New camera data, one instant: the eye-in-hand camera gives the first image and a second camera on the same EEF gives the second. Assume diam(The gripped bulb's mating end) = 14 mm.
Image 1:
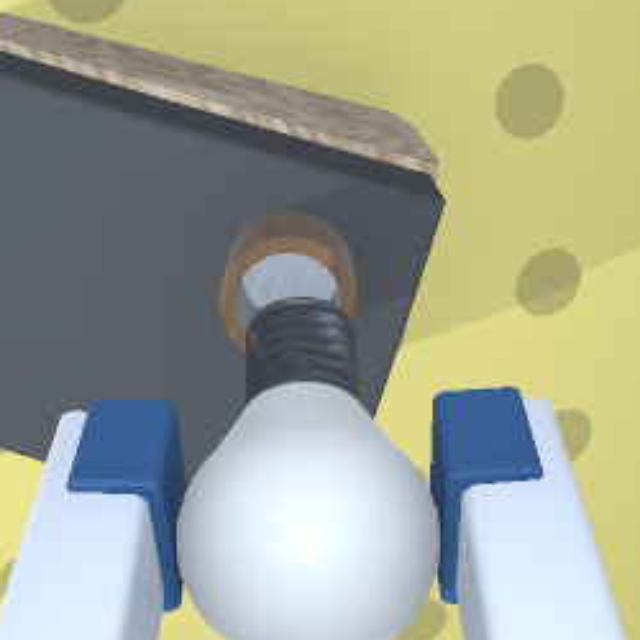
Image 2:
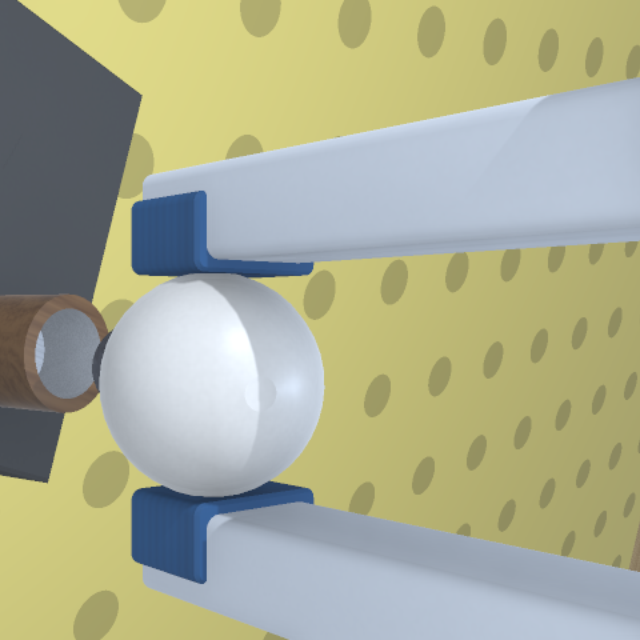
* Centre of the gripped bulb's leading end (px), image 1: (299, 330)
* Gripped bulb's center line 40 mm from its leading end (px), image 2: (242, 389)
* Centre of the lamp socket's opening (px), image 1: (288, 303)
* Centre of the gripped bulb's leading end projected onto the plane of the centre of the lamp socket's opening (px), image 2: (72, 363)
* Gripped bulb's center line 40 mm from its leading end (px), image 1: (311, 615)
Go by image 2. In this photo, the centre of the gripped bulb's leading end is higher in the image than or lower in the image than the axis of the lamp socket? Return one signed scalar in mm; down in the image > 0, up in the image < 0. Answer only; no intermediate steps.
2
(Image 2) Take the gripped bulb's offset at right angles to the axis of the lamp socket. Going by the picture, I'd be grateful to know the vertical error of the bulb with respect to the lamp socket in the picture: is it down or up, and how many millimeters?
Down, 2 mm
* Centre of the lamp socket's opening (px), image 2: (69, 353)
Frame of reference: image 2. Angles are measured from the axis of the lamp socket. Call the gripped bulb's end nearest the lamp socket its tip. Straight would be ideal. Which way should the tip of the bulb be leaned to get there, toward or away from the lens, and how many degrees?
Toward the lens, 29°
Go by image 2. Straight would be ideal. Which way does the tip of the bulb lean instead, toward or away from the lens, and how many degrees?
Away from the lens, 29°
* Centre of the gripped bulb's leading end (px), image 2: (133, 367)
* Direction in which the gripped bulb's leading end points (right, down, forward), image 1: [-0.03, -0.55, 0.83]
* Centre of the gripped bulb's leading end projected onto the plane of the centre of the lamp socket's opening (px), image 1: (300, 297)
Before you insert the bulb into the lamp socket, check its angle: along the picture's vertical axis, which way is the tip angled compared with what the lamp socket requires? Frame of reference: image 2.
Up
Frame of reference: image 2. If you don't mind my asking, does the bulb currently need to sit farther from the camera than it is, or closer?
closer
